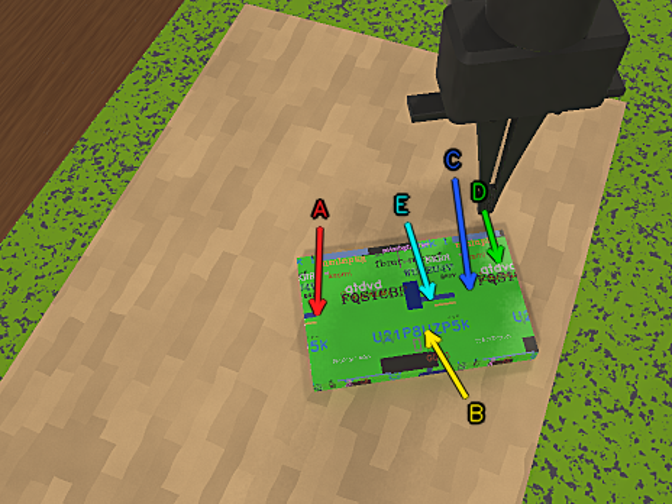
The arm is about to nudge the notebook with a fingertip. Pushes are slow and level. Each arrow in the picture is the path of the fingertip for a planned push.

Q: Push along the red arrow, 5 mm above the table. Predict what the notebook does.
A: It slides, and turns counterclockwise by about 20° (seen from above).

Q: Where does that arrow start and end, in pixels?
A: From (320, 229) to (317, 312)
